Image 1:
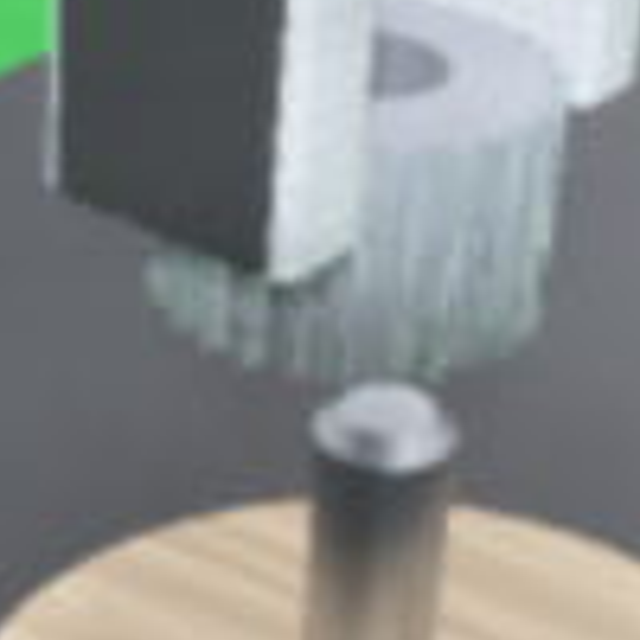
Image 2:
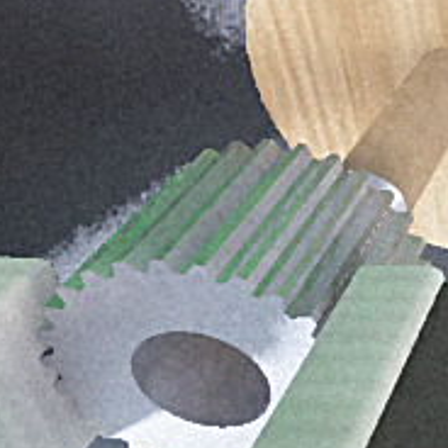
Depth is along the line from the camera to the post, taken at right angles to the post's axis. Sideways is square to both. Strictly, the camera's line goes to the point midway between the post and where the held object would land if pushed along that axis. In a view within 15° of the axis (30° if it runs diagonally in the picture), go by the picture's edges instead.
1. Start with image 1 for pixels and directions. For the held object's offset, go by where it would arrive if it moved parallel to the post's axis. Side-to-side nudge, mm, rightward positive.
4 mm
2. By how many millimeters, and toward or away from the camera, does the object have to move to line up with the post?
1 mm toward the camera.
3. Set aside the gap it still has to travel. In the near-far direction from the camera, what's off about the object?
It's too far from the camera.
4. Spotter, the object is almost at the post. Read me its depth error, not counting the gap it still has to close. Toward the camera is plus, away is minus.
-1 mm
